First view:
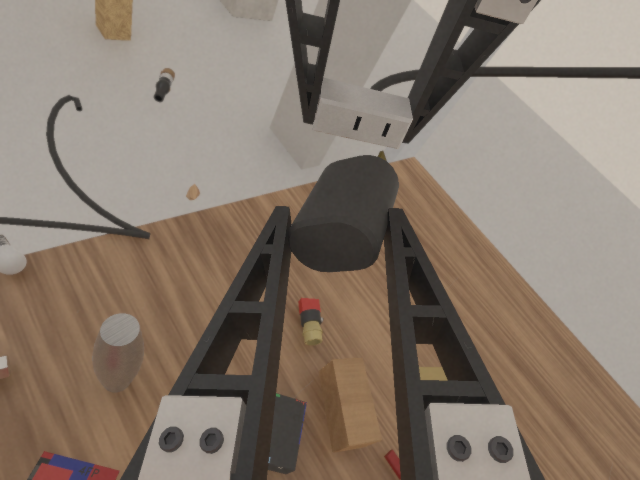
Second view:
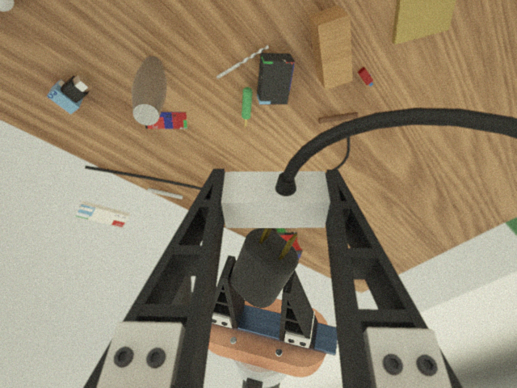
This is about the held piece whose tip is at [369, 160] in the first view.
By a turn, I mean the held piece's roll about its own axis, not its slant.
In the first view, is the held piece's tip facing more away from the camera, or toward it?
Away

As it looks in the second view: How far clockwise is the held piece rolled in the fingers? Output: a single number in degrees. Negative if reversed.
22.9
